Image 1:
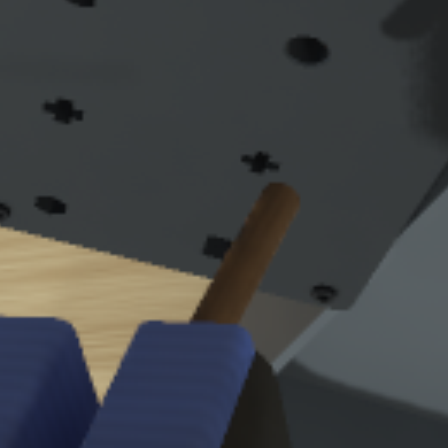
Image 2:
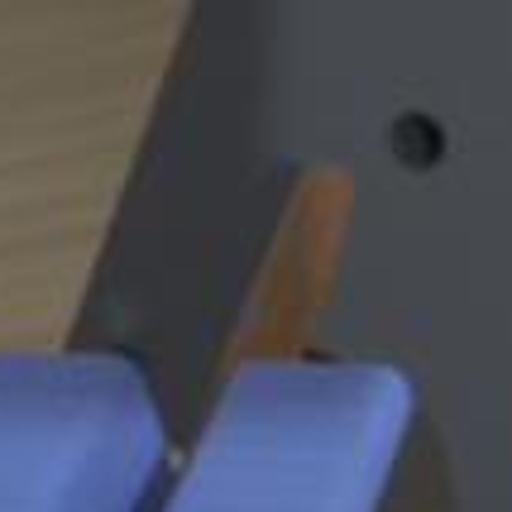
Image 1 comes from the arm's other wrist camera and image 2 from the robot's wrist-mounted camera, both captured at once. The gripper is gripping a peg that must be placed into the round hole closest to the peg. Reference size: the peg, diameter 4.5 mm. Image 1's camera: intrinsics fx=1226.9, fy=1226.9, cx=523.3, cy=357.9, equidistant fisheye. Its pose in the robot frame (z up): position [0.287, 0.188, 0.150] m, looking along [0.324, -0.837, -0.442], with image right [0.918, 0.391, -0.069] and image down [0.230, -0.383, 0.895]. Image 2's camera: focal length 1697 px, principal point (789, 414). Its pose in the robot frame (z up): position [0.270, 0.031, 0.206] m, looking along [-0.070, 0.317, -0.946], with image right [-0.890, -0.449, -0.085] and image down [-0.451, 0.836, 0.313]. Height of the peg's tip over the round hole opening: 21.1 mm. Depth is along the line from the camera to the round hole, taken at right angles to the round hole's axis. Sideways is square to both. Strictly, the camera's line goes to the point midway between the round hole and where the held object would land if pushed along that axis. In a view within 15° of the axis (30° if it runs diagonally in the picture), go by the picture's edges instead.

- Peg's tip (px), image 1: (281, 197)
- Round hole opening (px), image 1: (307, 51)
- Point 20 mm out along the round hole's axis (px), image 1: (277, 190)
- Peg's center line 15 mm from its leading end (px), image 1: (233, 286)
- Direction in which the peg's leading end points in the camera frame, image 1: [0.19, -0.69, 0.70]
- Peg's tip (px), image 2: (327, 188)
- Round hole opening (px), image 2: (416, 142)
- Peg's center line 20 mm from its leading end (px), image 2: (271, 333)
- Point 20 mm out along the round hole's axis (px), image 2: (341, 183)
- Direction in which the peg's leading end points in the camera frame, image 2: [-0.02, -0.61, 0.80]
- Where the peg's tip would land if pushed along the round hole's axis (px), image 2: (407, 144)
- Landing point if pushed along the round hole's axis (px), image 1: (312, 50)
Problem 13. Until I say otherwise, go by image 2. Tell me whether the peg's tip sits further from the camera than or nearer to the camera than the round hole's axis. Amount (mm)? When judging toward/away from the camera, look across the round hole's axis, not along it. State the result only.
Further, 0.8 mm
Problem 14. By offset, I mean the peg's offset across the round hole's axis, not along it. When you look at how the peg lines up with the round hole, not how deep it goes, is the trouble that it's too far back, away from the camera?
Yes
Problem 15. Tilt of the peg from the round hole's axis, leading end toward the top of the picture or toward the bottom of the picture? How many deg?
Up, 19.6 deg
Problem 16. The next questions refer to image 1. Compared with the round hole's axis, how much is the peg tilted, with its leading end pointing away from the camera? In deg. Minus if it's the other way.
16.1
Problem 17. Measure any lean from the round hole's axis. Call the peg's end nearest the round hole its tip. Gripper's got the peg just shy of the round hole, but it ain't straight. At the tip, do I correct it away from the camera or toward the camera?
Toward
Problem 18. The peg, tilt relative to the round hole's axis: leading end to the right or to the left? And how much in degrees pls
Right, 12.0 deg
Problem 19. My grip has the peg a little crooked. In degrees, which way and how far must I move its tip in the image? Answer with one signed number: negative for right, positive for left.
12.0°
